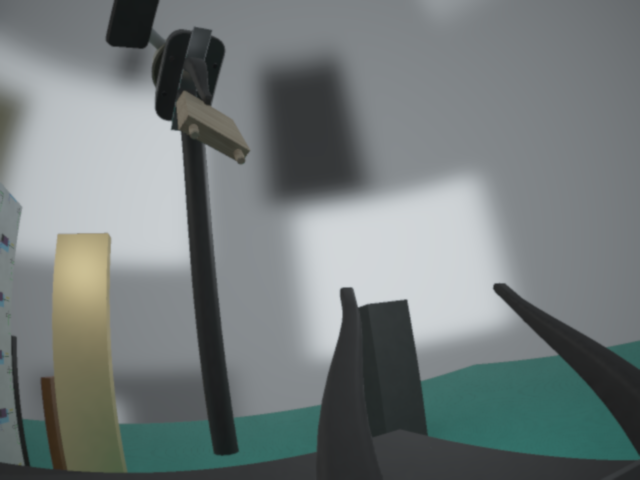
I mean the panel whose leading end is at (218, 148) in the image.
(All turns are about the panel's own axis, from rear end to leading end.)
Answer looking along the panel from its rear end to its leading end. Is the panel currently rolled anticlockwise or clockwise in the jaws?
Anticlockwise
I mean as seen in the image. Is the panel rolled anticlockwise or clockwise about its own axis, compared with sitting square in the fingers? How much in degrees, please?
Clockwise, 22 degrees
